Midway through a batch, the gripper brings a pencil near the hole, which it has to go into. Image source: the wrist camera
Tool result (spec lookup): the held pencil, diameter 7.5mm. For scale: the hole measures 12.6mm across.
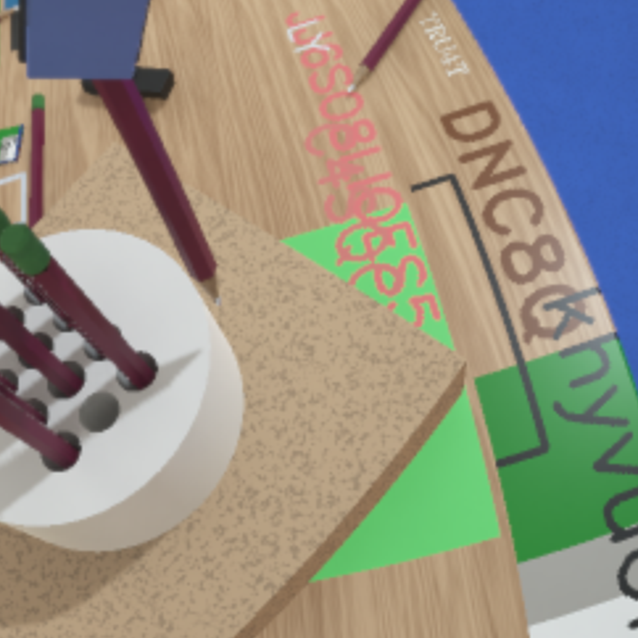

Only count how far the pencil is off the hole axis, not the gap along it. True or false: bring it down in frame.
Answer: True
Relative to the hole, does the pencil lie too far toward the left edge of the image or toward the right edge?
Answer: It lies too far toward the right edge.
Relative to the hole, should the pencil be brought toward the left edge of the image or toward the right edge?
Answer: It should be brought toward the left edge.
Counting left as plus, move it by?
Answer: 40.9 mm
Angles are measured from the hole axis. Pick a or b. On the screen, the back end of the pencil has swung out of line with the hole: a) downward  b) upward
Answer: b
